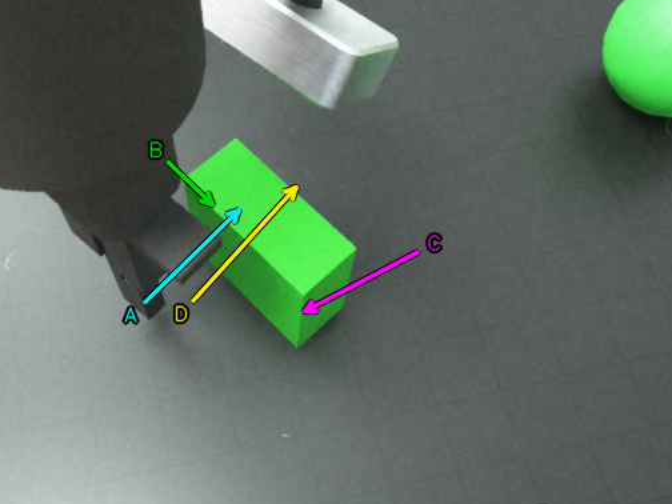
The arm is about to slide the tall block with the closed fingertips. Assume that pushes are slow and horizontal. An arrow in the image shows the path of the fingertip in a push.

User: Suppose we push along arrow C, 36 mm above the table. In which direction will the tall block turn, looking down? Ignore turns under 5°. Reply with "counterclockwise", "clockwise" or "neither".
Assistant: clockwise
